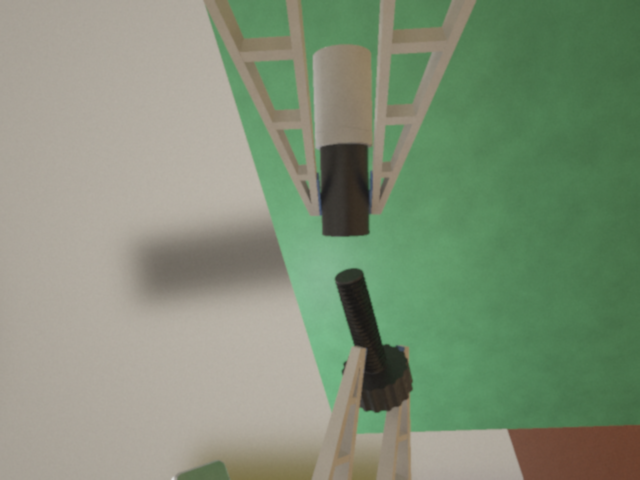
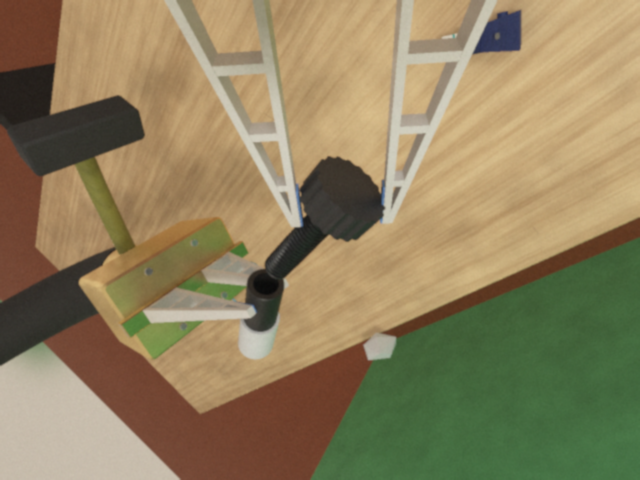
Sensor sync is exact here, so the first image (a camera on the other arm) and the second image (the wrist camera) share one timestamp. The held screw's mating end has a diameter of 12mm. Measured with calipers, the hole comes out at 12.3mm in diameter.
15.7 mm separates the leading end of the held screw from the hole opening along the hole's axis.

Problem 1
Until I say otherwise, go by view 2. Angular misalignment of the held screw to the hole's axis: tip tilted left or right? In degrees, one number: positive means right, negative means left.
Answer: -21.2
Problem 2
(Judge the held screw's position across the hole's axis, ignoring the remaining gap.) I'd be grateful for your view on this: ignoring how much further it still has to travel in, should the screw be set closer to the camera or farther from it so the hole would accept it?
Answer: farther
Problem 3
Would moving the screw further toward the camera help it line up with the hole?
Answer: No
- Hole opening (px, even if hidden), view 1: x=345, y=234
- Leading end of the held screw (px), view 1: x=348, y=274
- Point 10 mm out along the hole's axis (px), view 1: x=346, y=261
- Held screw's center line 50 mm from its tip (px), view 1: x=376, y=375
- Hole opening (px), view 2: x=266, y=283
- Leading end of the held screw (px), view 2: x=276, y=268
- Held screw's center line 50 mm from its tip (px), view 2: x=342, y=199
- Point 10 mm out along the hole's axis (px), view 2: x=268, y=271
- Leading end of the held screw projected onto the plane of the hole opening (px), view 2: x=272, y=287
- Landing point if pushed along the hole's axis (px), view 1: x=347, y=234
